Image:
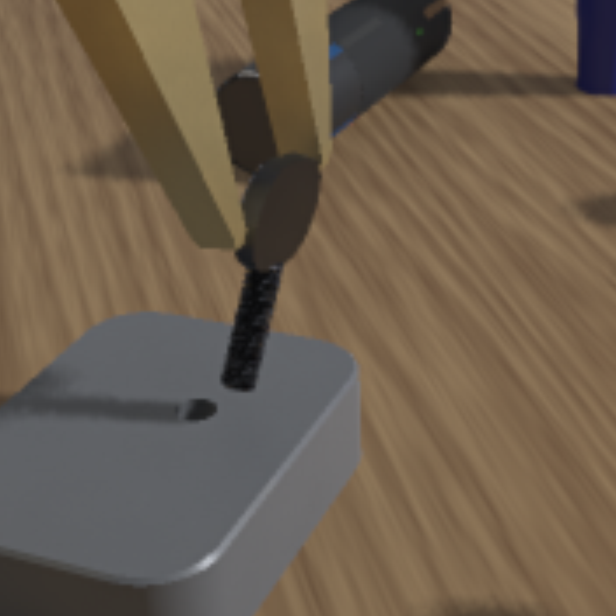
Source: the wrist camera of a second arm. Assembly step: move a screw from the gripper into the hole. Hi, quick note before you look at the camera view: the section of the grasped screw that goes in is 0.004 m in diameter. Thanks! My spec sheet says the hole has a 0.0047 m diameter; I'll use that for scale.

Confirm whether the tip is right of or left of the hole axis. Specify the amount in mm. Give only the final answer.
Right, 4.7 mm
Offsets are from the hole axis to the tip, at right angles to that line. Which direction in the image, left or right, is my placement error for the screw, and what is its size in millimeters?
Right, 4.7 mm
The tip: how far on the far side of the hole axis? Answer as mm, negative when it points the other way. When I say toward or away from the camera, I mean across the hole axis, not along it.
-1.5
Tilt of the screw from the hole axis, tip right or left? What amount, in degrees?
Left, 16.3 deg
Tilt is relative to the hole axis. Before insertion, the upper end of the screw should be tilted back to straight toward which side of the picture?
Left
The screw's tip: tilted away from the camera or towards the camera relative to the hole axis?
Towards
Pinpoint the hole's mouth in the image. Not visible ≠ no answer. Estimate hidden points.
(195, 409)
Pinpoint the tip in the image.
(237, 385)
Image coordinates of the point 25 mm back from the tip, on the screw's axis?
(290, 158)
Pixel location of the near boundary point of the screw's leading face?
(239, 392)
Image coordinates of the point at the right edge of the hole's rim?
(217, 408)
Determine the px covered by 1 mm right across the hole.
9.3
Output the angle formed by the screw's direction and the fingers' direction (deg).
26.9 deg
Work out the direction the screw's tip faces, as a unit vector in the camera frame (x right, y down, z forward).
[-0.23, 0.90, 0.36]
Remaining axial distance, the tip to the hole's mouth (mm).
3.5 mm
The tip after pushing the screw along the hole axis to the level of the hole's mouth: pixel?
(239, 413)
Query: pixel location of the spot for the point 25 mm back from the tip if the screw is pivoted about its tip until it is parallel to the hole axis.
(220, 164)
